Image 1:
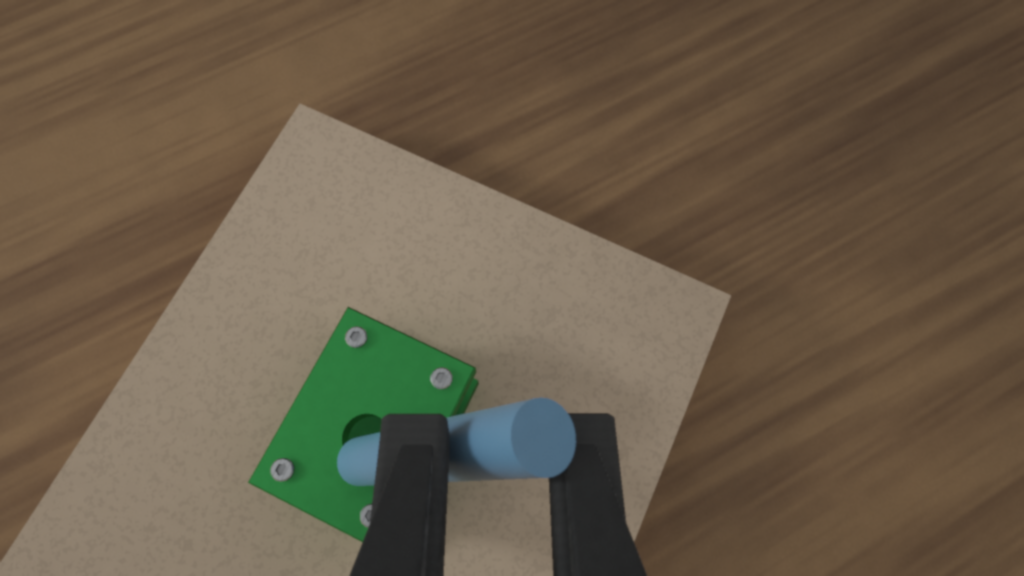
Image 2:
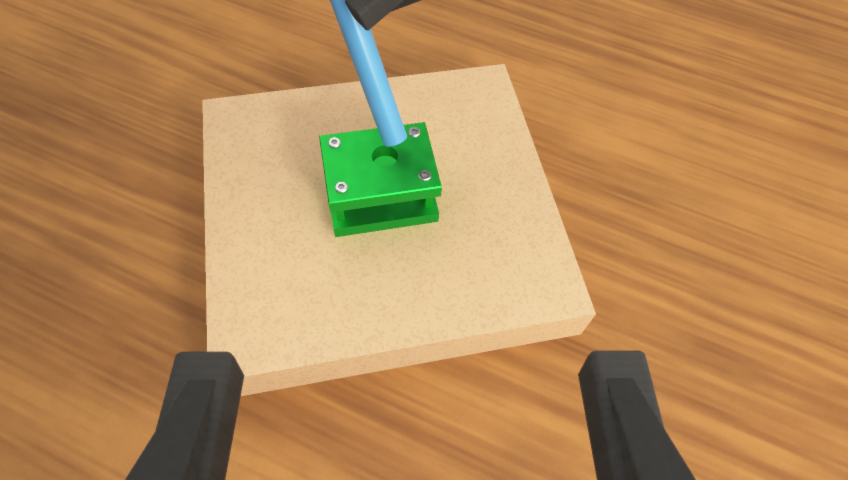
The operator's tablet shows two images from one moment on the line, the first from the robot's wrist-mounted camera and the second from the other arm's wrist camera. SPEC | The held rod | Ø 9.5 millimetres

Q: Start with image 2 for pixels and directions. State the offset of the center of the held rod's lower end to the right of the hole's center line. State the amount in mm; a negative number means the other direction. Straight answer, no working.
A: 4.0
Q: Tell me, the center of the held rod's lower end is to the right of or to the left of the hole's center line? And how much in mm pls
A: 4.0 mm right
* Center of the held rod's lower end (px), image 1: [360, 461]
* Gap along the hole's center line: 5.7 mm
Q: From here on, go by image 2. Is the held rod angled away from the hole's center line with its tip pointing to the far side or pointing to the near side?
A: Near side
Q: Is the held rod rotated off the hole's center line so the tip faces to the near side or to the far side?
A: Near side
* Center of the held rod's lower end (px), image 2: [394, 139]
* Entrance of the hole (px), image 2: [384, 155]
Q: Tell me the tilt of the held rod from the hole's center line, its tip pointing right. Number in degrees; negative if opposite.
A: 17
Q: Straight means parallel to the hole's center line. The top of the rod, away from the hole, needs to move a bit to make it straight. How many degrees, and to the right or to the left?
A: 17° to the right
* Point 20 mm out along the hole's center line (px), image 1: [344, 429]
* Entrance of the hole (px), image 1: [365, 437]
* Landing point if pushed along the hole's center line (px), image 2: [395, 149]
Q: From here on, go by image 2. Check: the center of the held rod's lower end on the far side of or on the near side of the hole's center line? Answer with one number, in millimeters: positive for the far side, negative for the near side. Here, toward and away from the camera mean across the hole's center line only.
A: 3.1
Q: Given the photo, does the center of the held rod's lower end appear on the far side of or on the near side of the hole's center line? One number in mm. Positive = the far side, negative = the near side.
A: 3.1
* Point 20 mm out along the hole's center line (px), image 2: [383, 120]
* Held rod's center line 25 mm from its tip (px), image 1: [410, 454]
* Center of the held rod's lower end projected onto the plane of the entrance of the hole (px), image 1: [365, 462]
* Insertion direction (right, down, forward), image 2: [-0.03, 0.49, 0.87]
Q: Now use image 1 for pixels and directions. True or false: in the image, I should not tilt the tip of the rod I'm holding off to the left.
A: True
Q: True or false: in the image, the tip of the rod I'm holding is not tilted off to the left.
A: False
